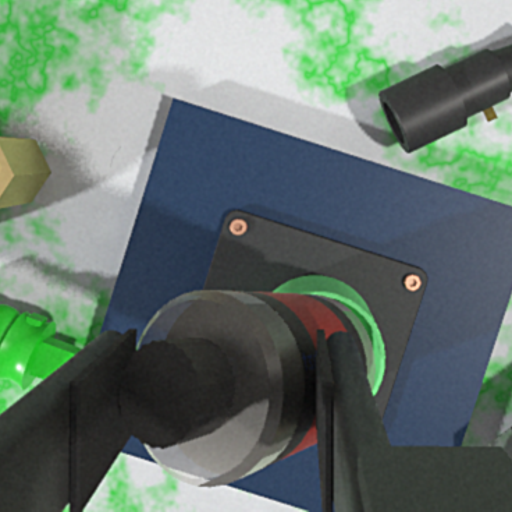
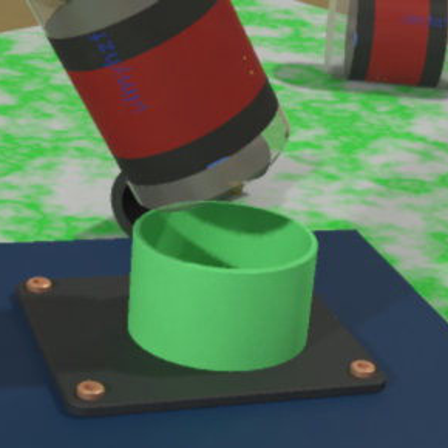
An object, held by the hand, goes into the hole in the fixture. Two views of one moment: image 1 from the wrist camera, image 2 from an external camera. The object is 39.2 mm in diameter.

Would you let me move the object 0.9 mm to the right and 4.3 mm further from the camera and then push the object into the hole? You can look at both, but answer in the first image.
Not yet. Swing the object's tail end 25.7° to the right and 16.6° further from the camera, pivoting on its leading end. Then make that move, and slide it straight in.
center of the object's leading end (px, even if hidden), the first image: (313, 363)
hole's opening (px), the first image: (316, 359)
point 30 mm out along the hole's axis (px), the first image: (320, 398)
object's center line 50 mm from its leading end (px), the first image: (215, 382)
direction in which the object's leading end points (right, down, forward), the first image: [0.45, 0.19, 0.87]
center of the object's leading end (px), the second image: (216, 167)
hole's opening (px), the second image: (226, 234)
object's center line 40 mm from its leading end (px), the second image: (136, 13)
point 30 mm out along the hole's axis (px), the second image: (236, 110)
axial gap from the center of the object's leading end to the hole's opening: 15.2 mm
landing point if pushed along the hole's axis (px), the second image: (211, 228)
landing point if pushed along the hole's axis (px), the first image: (312, 346)
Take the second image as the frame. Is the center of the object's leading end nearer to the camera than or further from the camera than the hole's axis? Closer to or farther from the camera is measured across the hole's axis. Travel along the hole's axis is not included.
further
